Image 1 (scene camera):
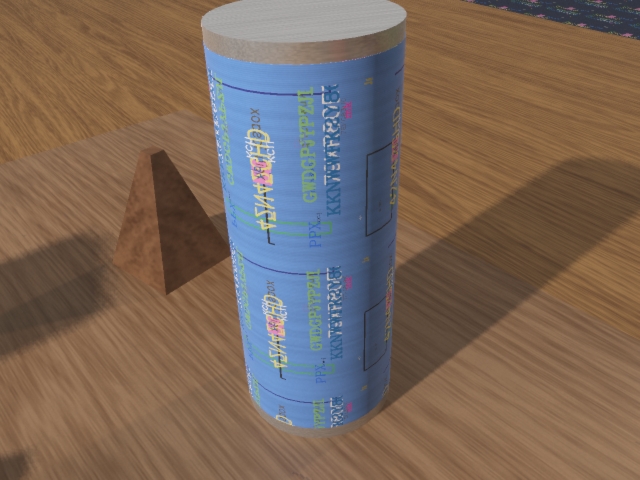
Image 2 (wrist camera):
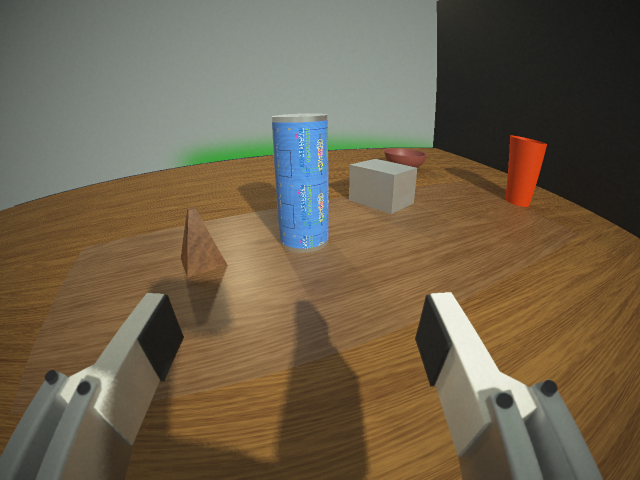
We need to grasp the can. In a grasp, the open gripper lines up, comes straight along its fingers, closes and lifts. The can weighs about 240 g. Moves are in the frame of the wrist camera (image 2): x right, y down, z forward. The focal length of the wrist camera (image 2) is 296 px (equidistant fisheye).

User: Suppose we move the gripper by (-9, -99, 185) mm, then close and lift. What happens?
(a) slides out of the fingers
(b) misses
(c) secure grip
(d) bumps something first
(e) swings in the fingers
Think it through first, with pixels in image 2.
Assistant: Open fingertips: (257, 169) and (347, 167)
Their height above the table: 81 mm
Way in: clear.
The fingers overlap it by 25 mm from their tips.
Width at the pads: 52 mm
Once gripped, the pads press on it about 5° from head-on.
Weight: about 240 g
Center of mass: (301, 181)
The pads can hold that.
Answer: c

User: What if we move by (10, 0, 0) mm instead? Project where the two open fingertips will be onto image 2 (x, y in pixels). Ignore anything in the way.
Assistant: (200, 318) and (445, 315)

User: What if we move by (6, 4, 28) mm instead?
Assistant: (215, 310) and (411, 309)

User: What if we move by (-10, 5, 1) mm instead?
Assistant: (157, 325) and (393, 331)

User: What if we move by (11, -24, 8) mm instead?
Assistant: (208, 252) and (442, 249)

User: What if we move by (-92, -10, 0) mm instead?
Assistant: (34, 276) and (169, 287)

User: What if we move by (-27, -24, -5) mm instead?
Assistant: (111, 253) and (347, 253)

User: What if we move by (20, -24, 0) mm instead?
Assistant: (224, 253) and (472, 249)

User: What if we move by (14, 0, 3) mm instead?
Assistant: (212, 317) and (450, 313)
